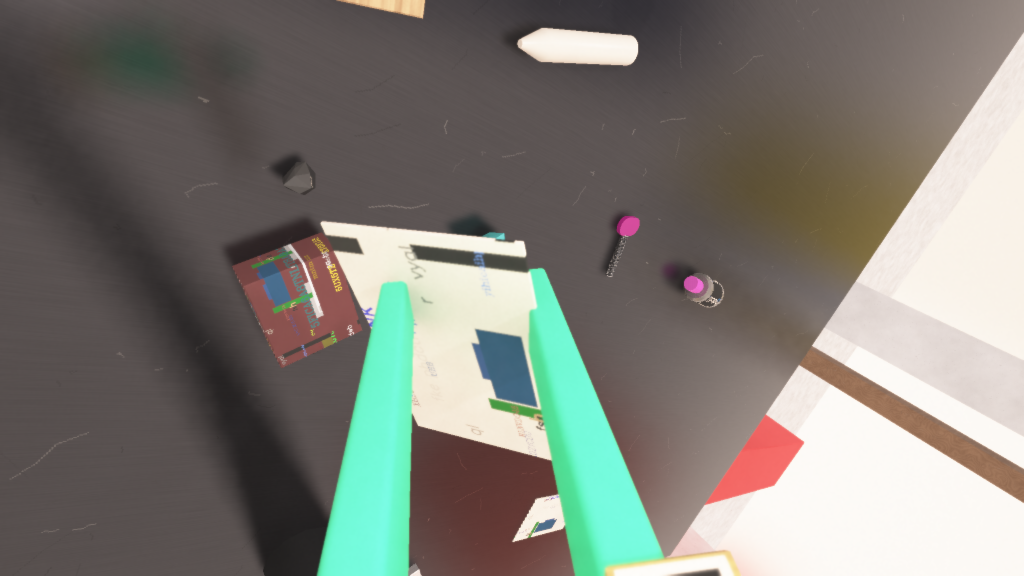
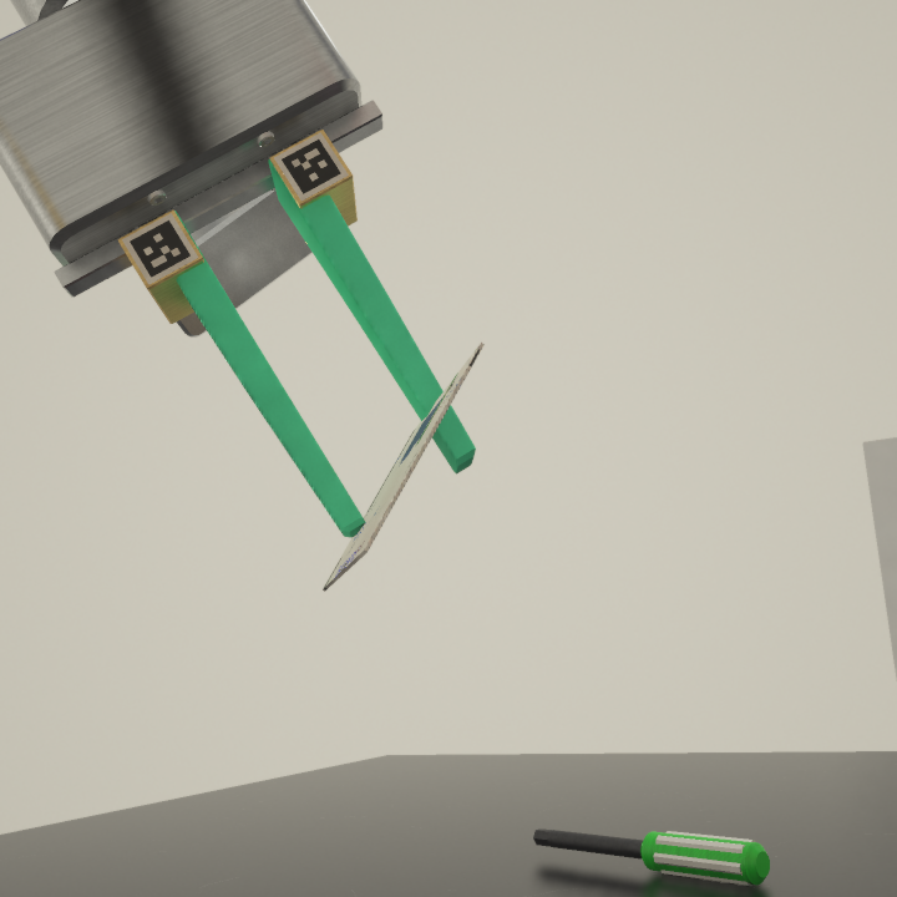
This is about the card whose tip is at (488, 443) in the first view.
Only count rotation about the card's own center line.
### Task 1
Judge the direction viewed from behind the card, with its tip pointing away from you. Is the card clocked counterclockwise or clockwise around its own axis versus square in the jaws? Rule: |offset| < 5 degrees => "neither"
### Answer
Clockwise
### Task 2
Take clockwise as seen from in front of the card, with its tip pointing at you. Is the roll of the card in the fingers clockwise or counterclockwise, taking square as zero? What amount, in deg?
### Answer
Counterclockwise, 29 degrees
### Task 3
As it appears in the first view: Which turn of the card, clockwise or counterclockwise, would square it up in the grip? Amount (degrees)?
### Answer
Counterclockwise, 29 degrees
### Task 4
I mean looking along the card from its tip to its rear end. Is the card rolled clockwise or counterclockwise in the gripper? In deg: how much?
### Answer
Counterclockwise, 29 degrees
